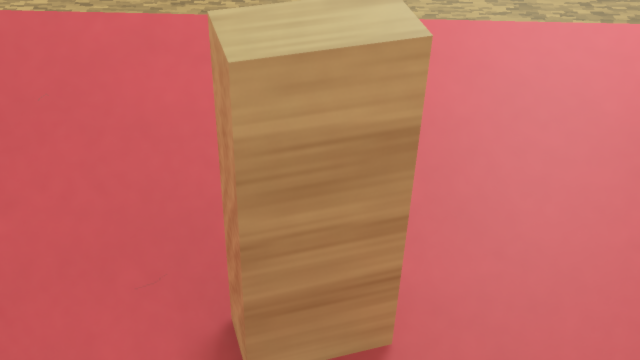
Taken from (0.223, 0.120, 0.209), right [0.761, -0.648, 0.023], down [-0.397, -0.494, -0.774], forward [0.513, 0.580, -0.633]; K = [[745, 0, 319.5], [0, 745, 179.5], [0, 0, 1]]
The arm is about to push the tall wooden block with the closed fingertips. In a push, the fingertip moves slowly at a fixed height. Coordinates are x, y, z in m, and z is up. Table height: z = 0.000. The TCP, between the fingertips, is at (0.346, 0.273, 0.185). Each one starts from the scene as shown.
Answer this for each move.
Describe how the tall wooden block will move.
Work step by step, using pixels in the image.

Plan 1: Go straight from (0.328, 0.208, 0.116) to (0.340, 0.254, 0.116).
Center of mass: (313, 202)
Path: (417, 117) to (319, 24)
The push is 0.116 m up, and the edge of the base is 0.015 m past the center of mass.
Tipping takes table friction over about 0.1, and most tables have more.
Answer: It starts to tip over.

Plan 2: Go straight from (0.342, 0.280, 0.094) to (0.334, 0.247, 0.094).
Center of mass: (313, 202)
Path: (269, 57) to (318, 114)
The push is 0.094 m up, and the edge of the base is 0.014 m past the center of mass.
Tipping takes table friction over about 0.1, and most tables have more.
Answer: It starts to tip over.
